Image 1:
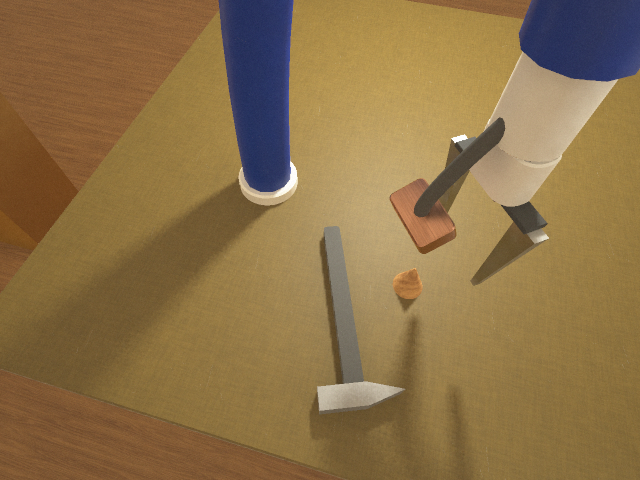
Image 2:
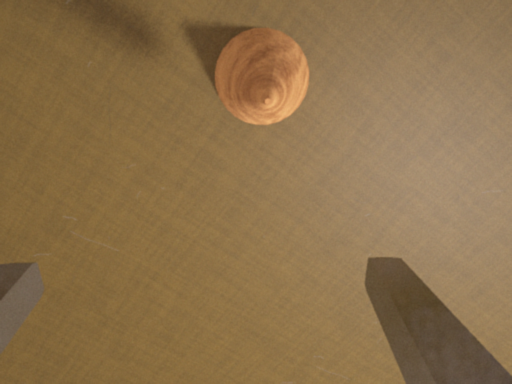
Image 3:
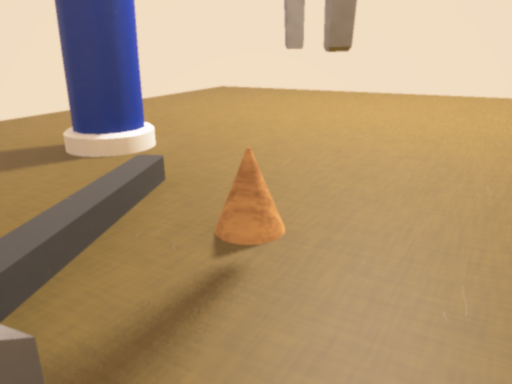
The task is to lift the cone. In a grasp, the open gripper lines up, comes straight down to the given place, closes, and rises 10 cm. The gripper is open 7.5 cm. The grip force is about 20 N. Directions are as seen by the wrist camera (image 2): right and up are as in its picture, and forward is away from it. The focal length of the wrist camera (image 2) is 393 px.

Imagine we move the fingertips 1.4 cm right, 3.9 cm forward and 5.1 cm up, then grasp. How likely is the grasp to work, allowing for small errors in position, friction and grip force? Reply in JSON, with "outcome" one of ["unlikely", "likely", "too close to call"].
{"outcome": "likely"}
